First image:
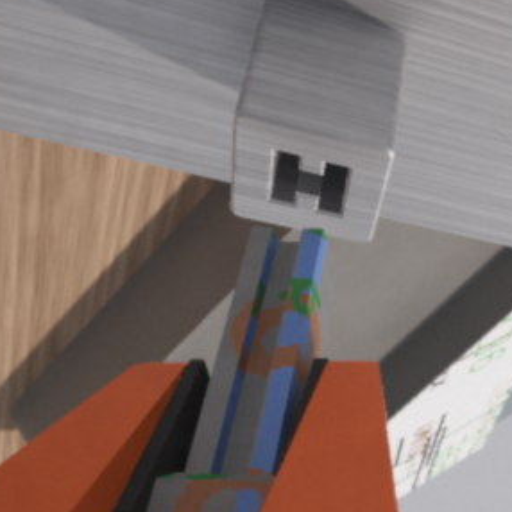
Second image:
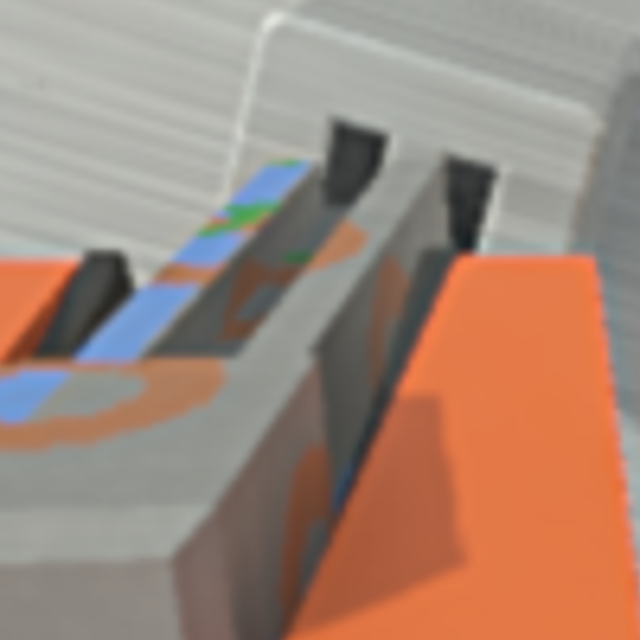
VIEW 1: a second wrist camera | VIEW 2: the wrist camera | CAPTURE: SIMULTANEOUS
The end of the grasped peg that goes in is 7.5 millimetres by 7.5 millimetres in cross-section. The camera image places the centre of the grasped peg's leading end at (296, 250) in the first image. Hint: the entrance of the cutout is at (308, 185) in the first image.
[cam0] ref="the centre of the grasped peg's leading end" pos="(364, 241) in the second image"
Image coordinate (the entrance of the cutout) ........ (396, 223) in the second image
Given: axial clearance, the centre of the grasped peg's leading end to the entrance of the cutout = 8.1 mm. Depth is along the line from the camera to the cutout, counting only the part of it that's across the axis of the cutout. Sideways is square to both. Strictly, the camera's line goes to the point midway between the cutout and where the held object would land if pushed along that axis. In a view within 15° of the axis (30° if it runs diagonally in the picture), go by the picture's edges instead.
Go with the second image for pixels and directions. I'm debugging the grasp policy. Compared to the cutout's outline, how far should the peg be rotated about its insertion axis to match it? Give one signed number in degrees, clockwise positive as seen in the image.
19°

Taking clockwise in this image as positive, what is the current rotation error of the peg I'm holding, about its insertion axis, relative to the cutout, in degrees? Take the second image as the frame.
-19°

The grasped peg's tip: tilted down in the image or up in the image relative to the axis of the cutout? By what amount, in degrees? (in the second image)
1° up

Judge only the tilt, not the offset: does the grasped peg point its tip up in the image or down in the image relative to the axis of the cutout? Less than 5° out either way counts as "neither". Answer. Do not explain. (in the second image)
neither

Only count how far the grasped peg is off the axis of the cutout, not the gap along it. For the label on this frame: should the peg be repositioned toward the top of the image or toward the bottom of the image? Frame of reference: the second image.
Bottom

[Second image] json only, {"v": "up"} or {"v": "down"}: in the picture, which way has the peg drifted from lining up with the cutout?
{"v": "up"}

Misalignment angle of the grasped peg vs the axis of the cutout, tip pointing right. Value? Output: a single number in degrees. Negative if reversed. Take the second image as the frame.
-1

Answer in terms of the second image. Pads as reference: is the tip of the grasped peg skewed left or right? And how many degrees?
3° left
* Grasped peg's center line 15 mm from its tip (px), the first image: (269, 365)
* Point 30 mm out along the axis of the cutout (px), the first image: (264, 420)
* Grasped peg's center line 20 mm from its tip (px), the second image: (246, 403)
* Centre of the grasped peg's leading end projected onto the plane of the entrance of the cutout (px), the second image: (405, 194)
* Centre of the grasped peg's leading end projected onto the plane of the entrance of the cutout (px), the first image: (307, 194)
